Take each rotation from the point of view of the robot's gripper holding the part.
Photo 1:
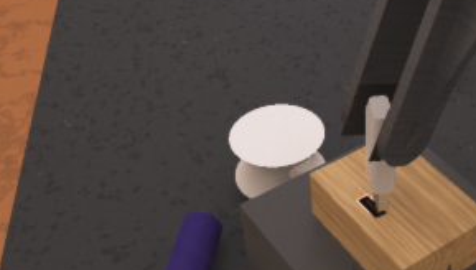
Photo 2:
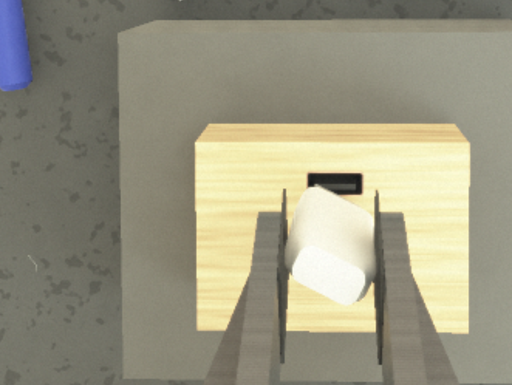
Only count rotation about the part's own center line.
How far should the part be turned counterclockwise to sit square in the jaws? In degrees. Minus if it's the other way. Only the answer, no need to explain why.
26
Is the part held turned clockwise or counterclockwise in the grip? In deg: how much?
26° clockwise
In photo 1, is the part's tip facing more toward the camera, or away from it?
Away
